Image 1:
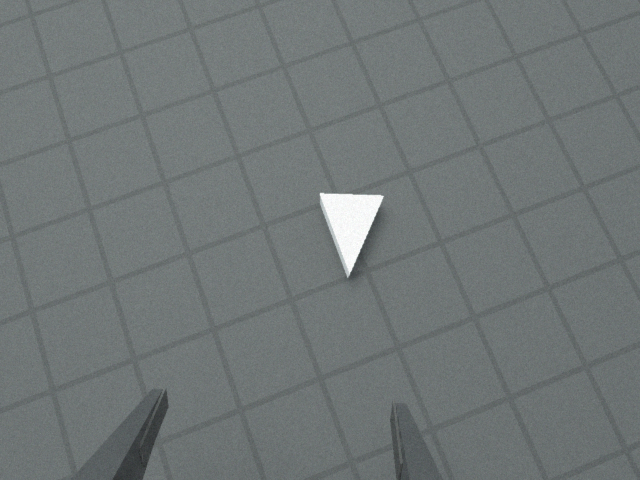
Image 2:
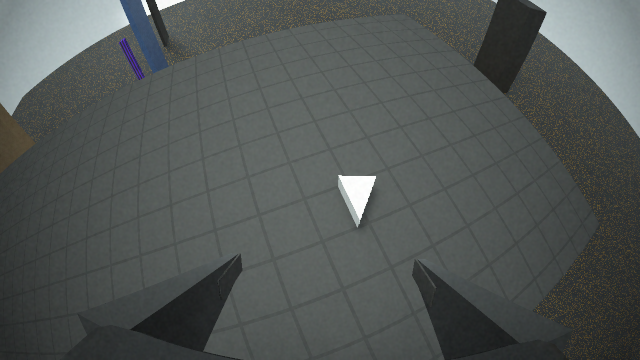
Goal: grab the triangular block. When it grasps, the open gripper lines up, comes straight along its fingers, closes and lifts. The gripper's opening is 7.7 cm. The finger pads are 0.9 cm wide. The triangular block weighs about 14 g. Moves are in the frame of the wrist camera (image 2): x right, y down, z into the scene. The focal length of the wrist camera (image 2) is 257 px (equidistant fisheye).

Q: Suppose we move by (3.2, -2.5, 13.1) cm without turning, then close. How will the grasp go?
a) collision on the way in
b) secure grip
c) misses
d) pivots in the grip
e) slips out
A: b

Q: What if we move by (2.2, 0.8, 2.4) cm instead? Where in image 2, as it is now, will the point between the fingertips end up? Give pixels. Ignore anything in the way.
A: (367, 266)

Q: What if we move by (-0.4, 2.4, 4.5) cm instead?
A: (318, 279)
